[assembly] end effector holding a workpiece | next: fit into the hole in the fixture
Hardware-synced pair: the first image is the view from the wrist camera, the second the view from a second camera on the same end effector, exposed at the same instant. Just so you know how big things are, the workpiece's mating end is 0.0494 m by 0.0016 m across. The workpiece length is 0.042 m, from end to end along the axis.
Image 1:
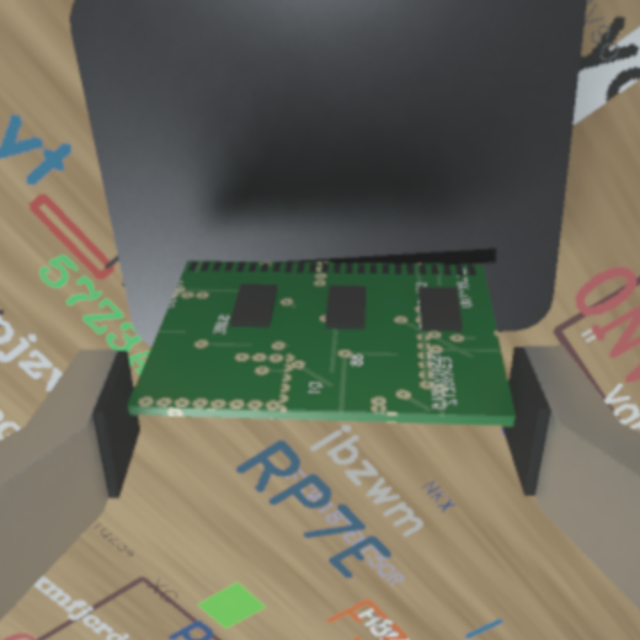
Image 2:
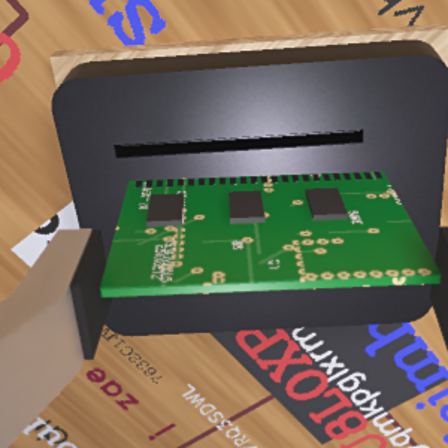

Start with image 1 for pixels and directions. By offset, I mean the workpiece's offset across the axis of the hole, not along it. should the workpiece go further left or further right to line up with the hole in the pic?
further right
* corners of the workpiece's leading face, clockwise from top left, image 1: [190, 259], [479, 264], [478, 273], [191, 268]
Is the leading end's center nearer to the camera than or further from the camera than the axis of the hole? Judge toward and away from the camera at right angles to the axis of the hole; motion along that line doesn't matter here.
nearer
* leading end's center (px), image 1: [333, 266]
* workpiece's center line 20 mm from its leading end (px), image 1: [327, 328]
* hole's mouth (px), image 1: [354, 264]
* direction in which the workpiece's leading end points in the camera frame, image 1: [0.08, -0.61, 0.79]
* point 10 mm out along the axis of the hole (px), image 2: [236, 164]
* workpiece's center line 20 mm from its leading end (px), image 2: [263, 222]
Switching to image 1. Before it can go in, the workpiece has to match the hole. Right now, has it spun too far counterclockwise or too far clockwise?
clockwise
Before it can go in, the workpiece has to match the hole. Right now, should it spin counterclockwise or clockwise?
counterclockwise
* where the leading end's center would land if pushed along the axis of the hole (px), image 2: [257, 160]
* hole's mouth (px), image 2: [237, 144]
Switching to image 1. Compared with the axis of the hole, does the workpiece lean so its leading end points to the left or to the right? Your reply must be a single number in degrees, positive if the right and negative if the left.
4
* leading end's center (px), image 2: [257, 179]
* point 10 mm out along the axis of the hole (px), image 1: [356, 288]
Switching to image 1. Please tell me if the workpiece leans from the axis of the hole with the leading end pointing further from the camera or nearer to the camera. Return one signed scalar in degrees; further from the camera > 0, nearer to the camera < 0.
-3
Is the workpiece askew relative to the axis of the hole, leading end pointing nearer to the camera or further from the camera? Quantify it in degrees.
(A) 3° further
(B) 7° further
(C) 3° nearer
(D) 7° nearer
C
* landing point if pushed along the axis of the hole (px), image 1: [332, 245]
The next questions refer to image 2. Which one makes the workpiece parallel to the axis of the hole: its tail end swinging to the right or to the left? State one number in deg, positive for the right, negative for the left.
-3
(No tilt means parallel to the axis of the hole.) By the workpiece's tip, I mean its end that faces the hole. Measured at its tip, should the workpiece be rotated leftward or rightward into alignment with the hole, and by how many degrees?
Rightward, 3°
